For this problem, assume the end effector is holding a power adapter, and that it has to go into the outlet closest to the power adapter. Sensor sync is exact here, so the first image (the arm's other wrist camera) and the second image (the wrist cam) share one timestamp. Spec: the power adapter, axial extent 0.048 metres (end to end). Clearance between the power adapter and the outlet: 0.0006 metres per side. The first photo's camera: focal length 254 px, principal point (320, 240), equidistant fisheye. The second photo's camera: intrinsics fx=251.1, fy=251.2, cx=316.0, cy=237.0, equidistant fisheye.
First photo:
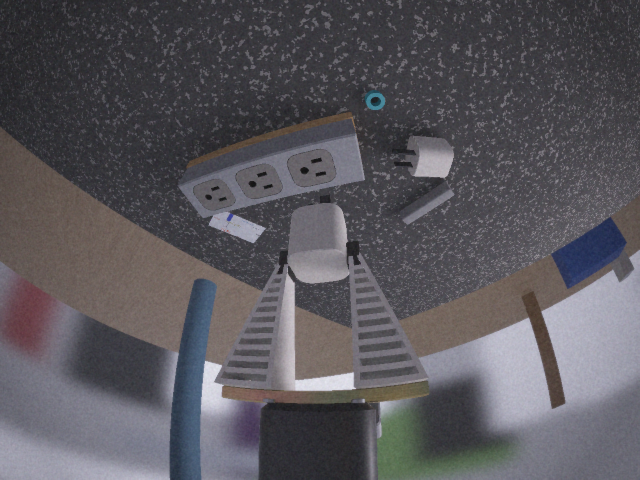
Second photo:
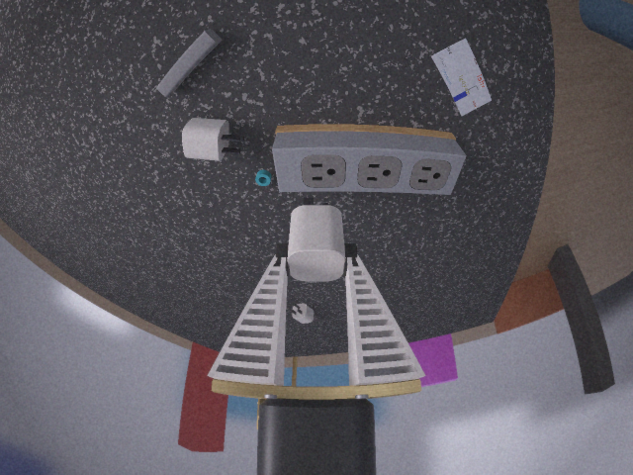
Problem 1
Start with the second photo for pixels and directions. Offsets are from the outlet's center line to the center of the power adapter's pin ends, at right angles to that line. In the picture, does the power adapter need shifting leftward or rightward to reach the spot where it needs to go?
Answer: It needs shifting rightward.

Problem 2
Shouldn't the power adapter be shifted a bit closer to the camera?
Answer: No
